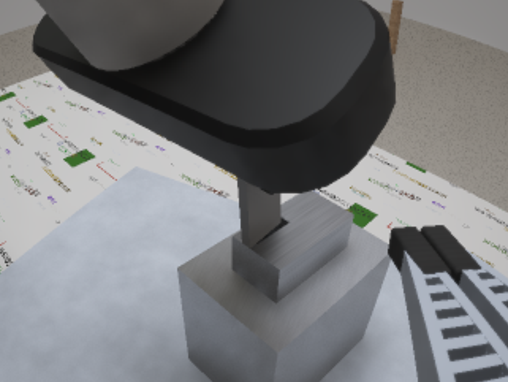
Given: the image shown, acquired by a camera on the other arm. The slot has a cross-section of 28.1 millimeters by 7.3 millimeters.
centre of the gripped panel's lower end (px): [261, 232]
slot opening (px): [269, 229]
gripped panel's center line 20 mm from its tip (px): [261, 207]
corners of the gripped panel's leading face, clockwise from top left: [242, 243], [272, 218], [280, 222], [250, 248]
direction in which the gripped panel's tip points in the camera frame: [0.06, 0.73, 0.68]
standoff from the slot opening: 0.16 cm
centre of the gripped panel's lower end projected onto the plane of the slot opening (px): [261, 235]
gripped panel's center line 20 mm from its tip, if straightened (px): [263, 205]
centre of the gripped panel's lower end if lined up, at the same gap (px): [269, 227]

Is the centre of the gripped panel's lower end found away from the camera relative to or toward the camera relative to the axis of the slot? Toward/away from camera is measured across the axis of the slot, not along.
toward

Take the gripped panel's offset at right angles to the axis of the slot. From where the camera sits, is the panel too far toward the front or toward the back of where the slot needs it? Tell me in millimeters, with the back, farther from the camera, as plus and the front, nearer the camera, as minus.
-5.4 mm

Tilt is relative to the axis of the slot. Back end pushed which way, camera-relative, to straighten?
Away from the camera.

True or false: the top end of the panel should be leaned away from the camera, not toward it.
True

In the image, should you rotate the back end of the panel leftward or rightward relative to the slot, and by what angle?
Rightward, 3.6°

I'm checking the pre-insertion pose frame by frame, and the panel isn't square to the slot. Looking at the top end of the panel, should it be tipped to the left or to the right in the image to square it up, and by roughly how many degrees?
To the right, about 3.6°

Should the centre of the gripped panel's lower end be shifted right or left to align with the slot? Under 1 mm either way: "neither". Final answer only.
right

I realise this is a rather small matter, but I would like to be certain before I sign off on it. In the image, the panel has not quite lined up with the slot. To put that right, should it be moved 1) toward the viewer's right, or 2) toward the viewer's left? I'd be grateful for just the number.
1
